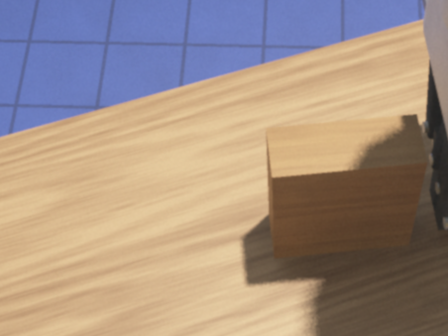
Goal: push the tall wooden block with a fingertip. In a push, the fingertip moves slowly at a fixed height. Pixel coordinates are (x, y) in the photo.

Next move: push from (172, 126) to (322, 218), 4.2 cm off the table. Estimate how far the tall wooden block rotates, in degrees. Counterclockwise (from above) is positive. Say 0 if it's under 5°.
43
